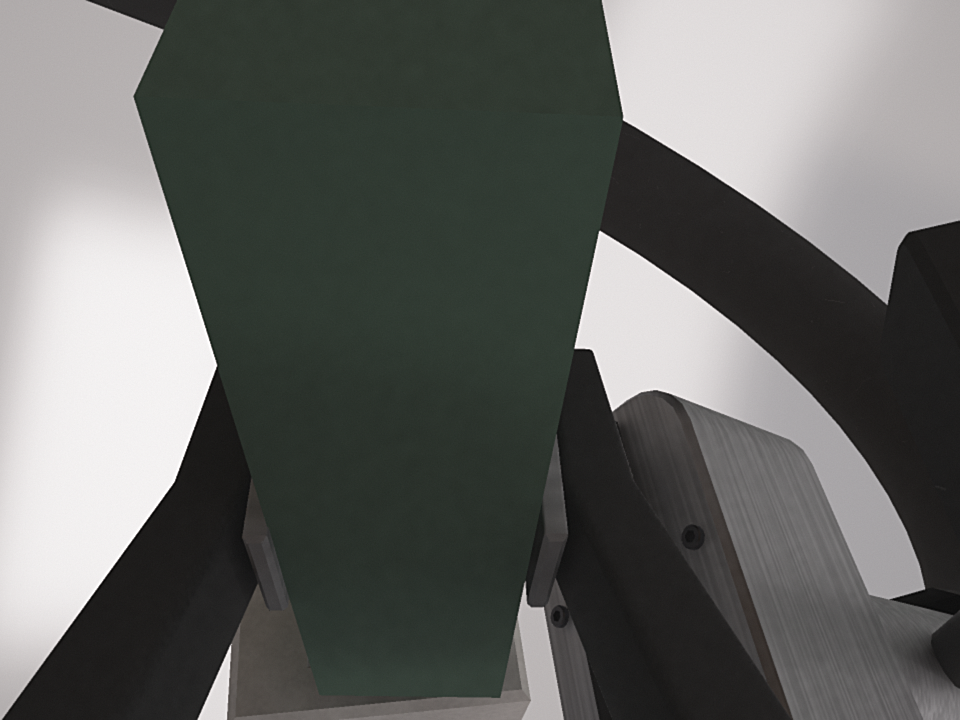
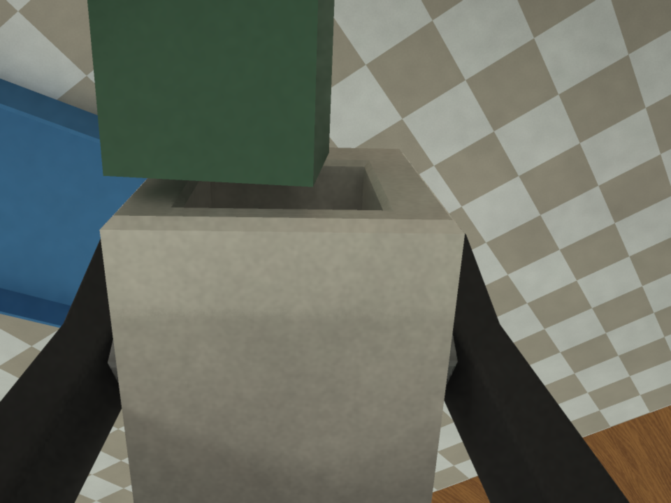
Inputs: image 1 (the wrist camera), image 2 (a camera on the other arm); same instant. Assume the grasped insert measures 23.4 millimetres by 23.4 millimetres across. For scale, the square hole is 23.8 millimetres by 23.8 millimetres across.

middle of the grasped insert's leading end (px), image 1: [414, 609]
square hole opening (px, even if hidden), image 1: [396, 572]
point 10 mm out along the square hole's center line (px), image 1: [398, 540]
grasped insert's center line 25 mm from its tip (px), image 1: [412, 522]
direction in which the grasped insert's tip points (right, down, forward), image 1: [-0.05, 0.63, 0.77]
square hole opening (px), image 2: [285, 180]
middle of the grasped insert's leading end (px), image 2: [231, 162]
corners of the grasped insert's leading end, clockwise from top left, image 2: [103, 175], [172, 144], [329, 152], [313, 186]
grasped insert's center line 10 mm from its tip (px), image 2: [230, 82]
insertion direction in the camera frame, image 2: [-0.03, 0.93, 0.37]
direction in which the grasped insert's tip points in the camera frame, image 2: [-0.04, 0.95, 0.32]
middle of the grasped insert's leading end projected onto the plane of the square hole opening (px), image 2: [232, 183]
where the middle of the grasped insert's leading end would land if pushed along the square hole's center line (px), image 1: [413, 617]

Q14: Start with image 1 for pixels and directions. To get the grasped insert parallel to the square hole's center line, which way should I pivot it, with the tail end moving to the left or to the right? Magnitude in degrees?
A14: 3.1° right

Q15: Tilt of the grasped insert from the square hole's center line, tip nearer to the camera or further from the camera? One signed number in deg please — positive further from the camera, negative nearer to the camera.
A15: -0.1

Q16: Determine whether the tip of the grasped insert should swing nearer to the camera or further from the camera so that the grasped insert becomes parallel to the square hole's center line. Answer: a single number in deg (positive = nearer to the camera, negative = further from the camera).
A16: -0.1

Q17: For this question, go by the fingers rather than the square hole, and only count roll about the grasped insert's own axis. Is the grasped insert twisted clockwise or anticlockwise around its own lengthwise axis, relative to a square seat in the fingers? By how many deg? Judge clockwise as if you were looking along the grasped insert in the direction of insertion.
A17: 2.1° clockwise

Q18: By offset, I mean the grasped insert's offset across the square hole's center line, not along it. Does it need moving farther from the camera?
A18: Yes.

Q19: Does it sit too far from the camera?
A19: No.

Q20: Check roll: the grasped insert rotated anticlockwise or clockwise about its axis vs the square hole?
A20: clockwise
